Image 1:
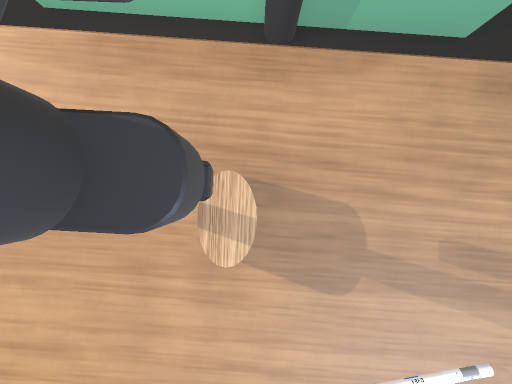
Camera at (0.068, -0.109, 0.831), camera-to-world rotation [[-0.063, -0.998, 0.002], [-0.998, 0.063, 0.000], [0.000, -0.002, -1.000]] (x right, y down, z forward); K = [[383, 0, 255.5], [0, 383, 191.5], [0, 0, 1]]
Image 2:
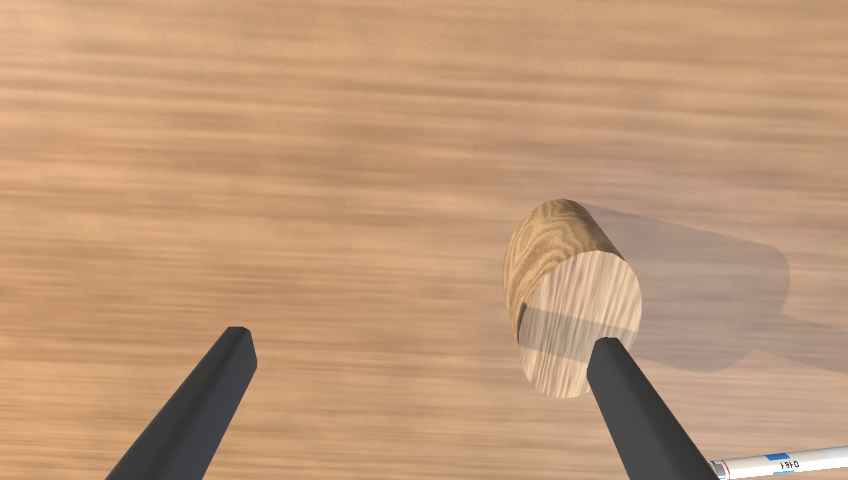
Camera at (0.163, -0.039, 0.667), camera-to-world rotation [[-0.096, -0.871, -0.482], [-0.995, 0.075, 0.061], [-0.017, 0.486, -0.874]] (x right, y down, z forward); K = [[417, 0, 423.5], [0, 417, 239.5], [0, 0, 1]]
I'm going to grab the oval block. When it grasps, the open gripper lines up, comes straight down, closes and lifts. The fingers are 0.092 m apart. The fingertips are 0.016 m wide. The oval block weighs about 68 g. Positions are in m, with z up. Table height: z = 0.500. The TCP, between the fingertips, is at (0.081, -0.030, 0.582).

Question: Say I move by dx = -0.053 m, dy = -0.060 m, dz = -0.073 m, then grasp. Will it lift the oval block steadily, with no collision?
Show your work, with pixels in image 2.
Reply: Open fingertips: (464, 313) and (657, 319)
Their height above the table: 0.010 m
Way in: clear.
The fingers overlap it by 0.034 m from their tips.
Width at the pads: 0.040 m
Once gripped, the pads press on it about 15° from head-on.
Weight: about 68 g
Center of mass: (562, 297), 0.020 m horizontally from the middle of where it's gripped
The pads can hold that.
Answer: Yes
